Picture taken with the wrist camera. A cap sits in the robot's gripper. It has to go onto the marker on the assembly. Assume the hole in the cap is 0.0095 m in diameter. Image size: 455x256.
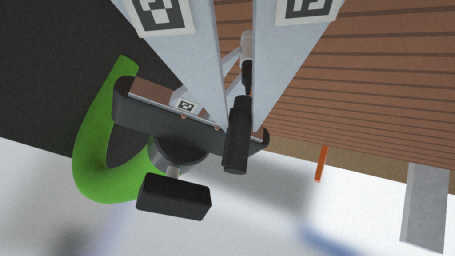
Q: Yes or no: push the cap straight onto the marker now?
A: No. Tilt the cap's tail end 5.5° right and 13.6° to the near side, pivoting on its leading end. Shift the cap 1.9 mm right and 1.9 mm to the near side. Then guide it straight on.
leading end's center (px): (244, 100)
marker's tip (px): (247, 93)
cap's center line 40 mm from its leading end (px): (235, 168)
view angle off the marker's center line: 44.7°
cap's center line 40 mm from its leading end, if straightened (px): (242, 162)
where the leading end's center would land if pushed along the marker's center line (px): (244, 96)
